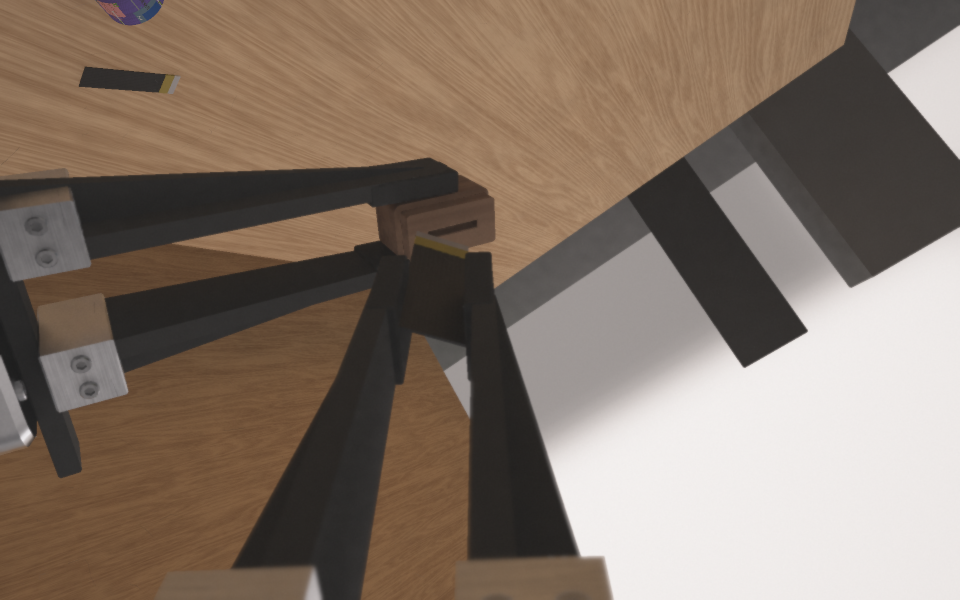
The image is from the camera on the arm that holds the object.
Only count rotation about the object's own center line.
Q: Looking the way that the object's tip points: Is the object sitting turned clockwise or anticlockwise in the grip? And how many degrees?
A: 20.8° clockwise

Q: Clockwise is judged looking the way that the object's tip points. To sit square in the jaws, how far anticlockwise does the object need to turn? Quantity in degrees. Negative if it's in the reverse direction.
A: 20.8
